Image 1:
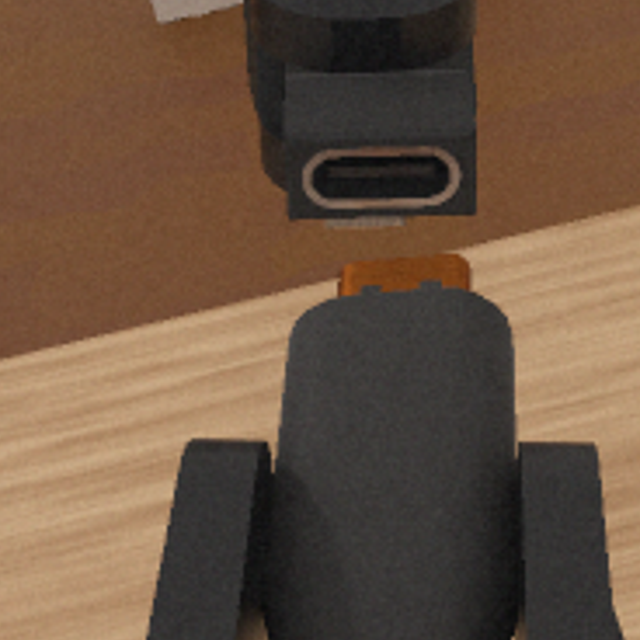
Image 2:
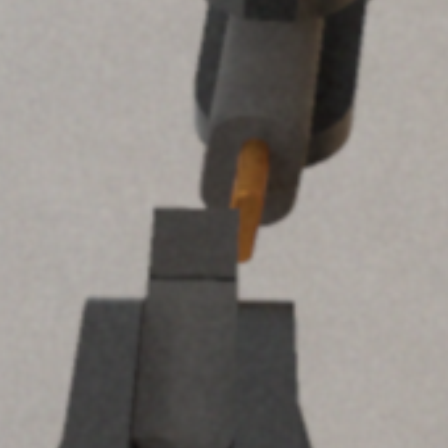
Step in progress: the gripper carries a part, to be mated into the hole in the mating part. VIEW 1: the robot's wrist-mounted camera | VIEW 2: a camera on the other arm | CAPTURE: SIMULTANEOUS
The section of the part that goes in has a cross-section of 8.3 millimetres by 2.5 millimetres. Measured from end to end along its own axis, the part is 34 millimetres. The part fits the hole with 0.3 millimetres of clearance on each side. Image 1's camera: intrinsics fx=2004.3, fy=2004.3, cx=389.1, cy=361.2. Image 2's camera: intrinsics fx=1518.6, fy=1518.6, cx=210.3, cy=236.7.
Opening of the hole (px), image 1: [381, 177]
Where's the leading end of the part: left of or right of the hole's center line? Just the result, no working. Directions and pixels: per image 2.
Right
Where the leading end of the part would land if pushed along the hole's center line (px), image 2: [241, 278]
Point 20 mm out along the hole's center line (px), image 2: [205, 114]
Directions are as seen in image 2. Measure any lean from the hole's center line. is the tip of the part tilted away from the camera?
yes
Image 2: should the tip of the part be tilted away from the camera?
no
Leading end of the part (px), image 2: [242, 230]
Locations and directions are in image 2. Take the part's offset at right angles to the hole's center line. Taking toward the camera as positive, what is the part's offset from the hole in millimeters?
-1.2 mm
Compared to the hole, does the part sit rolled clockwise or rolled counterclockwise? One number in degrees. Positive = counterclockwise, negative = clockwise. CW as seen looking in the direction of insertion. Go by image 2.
7
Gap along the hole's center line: 5.8 mm
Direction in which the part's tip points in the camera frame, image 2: [-0.12, 0.69, -0.71]
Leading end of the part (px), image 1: [404, 271]
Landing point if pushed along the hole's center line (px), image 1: [401, 223]
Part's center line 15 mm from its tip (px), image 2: [260, 113]
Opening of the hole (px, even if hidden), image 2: [197, 265]
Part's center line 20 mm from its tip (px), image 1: [394, 493]
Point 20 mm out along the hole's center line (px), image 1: [390, 355]
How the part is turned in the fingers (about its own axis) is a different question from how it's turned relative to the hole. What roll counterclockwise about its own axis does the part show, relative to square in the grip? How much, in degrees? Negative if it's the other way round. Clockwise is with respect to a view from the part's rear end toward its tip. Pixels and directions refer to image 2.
7
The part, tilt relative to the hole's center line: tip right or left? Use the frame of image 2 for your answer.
Left
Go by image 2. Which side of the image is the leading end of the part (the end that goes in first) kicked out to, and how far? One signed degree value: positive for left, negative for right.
5°
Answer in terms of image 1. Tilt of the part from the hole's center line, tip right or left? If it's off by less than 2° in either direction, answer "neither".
Right
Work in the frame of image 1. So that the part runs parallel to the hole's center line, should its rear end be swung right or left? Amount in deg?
4° right
